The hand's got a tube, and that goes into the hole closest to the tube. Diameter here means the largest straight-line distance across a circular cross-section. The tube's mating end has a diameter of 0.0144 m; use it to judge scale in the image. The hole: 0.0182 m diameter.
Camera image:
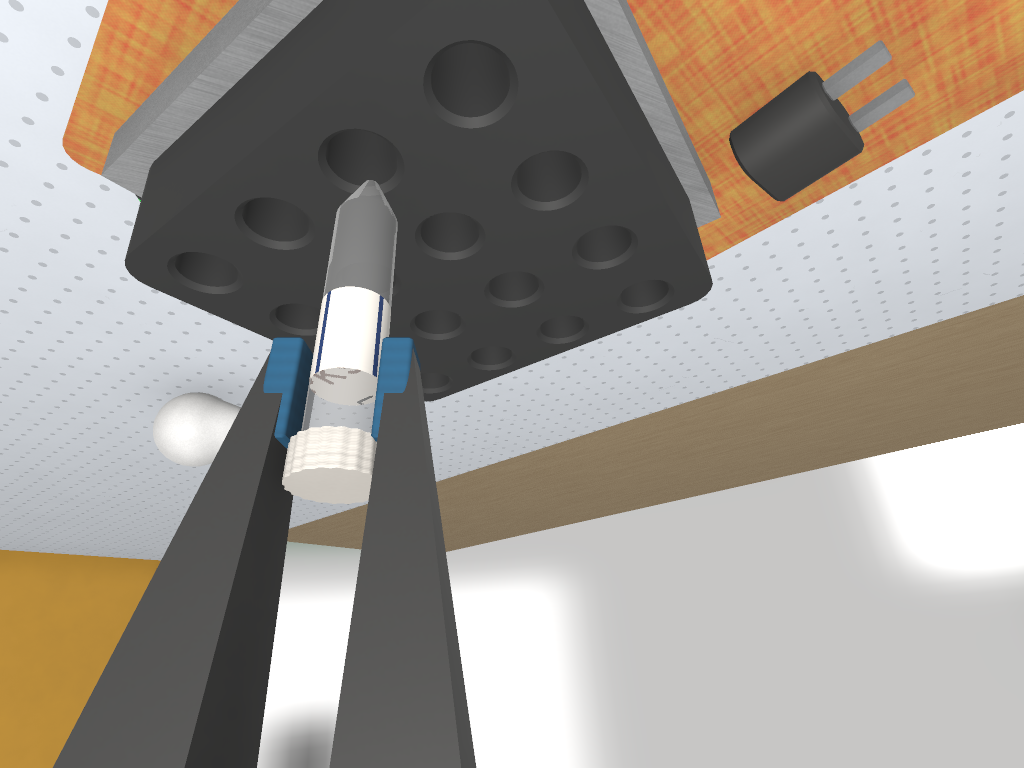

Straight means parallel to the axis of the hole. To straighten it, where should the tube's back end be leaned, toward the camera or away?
It should be leaned away from the camera.
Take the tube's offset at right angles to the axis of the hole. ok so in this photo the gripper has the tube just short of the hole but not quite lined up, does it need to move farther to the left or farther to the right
farther to the left
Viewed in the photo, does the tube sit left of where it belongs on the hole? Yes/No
No
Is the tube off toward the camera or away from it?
toward
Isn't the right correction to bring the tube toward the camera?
No
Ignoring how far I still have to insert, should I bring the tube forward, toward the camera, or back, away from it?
I should bring it back.
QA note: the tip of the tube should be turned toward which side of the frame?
Left
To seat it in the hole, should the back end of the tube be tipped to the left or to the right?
right
